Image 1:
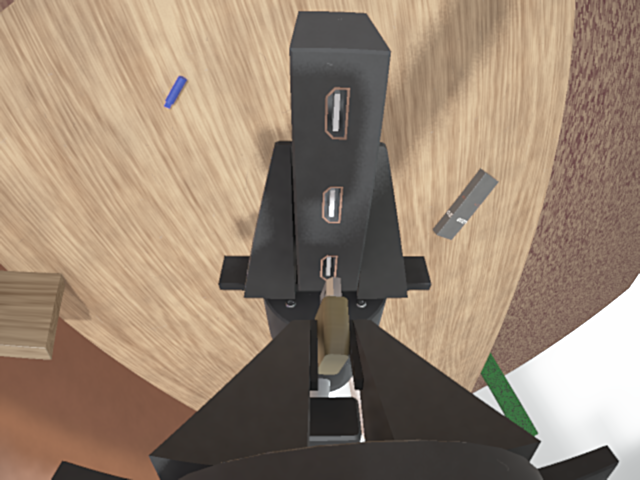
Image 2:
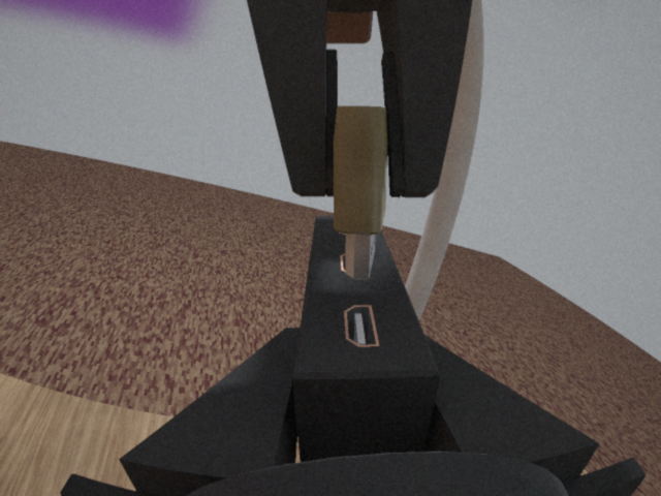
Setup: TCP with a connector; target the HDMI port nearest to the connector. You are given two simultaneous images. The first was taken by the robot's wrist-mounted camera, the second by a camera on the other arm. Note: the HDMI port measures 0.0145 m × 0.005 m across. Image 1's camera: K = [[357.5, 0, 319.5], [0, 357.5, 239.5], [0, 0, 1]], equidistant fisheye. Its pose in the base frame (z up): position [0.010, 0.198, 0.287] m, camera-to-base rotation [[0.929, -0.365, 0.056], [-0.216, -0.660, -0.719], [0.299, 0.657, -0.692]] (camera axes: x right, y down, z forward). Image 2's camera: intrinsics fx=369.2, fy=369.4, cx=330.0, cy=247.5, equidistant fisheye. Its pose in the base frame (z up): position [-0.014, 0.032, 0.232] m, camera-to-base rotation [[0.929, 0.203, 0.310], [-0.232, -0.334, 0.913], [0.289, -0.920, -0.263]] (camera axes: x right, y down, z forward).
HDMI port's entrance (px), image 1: (328, 268)
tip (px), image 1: (329, 288)
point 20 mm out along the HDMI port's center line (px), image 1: (329, 313)
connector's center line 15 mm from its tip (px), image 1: (330, 324)
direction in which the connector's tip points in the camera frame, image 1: [-0.01, -0.74, 0.68]
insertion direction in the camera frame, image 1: [-0.01, -0.74, 0.68]
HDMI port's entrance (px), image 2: (360, 324)
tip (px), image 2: (360, 264)
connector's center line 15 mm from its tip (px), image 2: (362, 188)
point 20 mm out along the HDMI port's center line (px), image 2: (363, 228)
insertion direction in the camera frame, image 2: [0.00, 0.94, 0.34]
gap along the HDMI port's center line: 11.5 mm
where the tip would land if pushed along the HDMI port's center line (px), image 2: (358, 316)
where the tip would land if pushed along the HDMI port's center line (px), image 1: (328, 263)

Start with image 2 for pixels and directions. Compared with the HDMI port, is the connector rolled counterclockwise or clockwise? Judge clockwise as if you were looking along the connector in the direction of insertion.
clockwise

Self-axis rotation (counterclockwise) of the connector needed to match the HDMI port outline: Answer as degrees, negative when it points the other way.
10.7

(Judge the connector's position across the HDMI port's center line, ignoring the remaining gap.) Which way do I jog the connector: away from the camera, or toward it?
toward

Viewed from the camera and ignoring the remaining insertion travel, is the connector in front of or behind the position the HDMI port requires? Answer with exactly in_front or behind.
behind

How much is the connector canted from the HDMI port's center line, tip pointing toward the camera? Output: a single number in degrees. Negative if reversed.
0.0

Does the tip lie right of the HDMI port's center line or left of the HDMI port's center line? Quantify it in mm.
0.4 mm left

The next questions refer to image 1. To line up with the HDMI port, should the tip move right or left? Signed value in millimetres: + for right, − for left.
-0.1

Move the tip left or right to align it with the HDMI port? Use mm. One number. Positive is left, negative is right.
0.1
